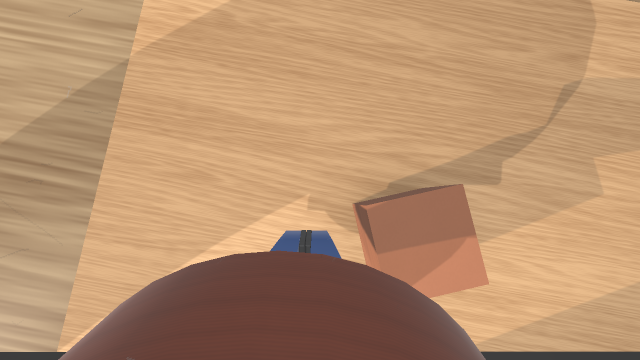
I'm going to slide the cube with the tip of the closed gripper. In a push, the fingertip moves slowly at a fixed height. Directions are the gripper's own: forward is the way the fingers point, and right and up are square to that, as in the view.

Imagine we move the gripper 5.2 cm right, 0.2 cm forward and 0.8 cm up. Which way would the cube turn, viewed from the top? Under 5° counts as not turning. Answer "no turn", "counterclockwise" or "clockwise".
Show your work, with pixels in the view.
The push goes from [306, 235] to [418, 218].
In the view, it goes mostly right.
The center of mass is at [408, 237].
The push's line passes above the center of mass.
Pushing right, above the center of mass, turns it clockwise.
Answer: clockwise

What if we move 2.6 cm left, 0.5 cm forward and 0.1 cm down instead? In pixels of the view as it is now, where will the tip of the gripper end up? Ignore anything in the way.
[252, 234]

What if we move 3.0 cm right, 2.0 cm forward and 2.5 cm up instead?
[365, 175]
